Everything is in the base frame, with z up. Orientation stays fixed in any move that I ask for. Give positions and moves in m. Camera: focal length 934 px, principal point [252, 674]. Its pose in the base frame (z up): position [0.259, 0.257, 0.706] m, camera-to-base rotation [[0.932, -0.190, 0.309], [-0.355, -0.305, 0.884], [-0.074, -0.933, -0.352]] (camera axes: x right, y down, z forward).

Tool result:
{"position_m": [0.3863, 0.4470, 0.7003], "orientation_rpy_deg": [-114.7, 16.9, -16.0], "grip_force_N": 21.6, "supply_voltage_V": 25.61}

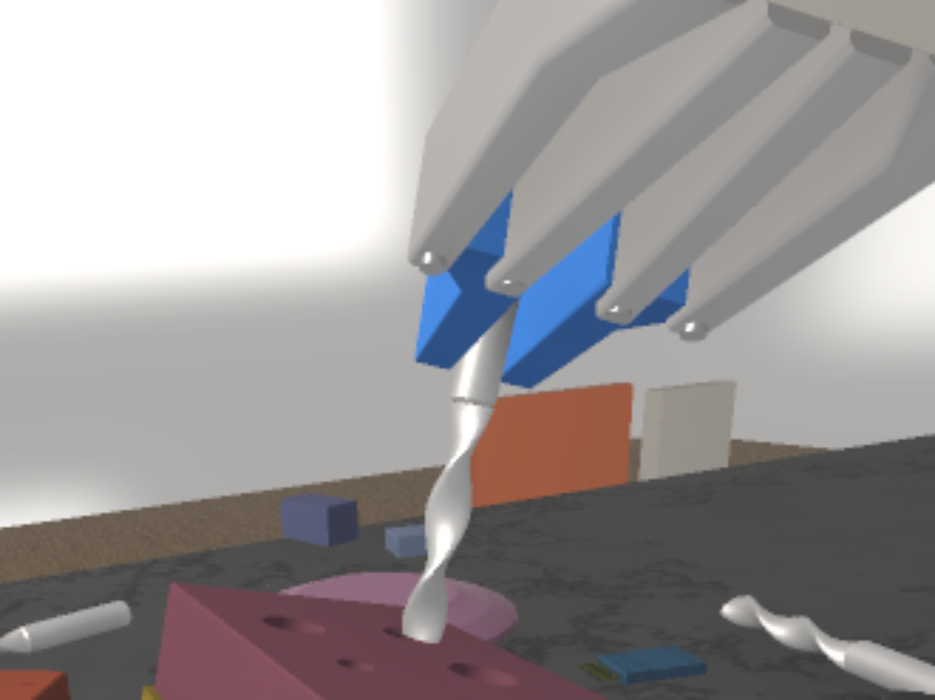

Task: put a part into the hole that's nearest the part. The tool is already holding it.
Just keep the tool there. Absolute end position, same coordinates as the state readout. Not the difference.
[0.3863, 0.4470, 0.7003]
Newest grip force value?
21.6 N
